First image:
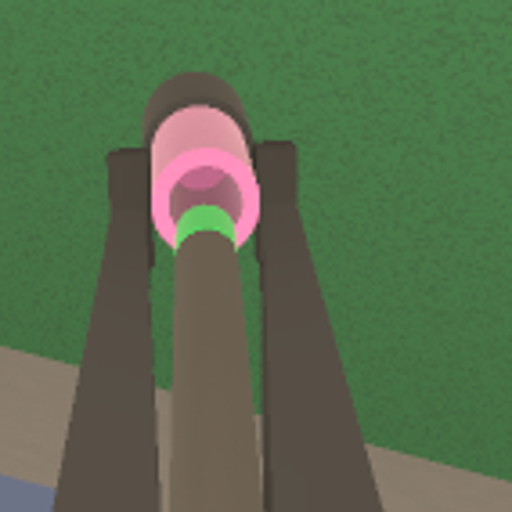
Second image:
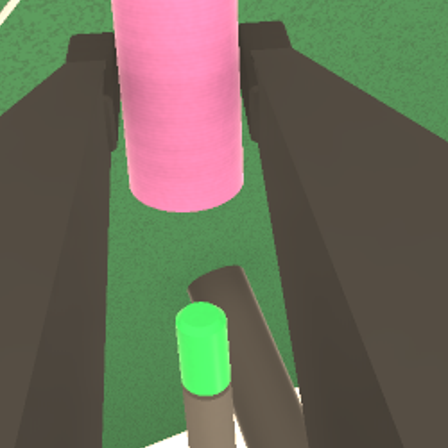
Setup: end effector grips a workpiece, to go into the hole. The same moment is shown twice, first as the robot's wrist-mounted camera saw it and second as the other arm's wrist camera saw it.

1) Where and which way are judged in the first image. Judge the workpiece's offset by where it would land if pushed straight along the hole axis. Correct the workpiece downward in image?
Yes

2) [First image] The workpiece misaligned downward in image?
No

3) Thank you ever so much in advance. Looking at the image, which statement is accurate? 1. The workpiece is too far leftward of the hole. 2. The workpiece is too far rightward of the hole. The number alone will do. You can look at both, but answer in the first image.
1

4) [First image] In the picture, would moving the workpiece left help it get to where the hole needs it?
No
